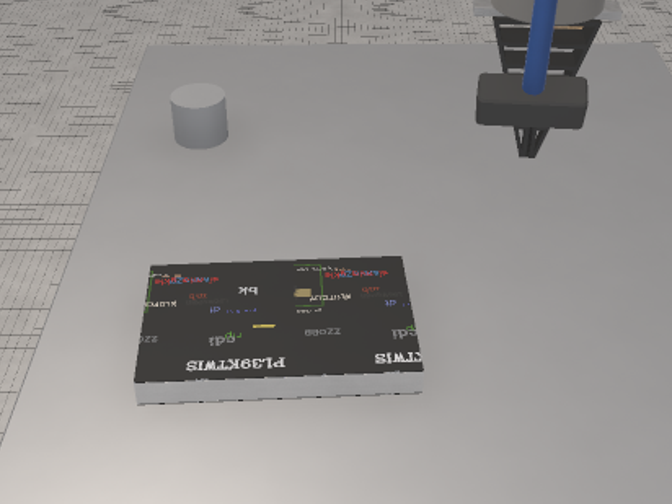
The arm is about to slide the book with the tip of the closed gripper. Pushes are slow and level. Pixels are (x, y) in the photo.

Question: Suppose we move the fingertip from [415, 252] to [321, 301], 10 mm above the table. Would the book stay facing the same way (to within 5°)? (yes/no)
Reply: no
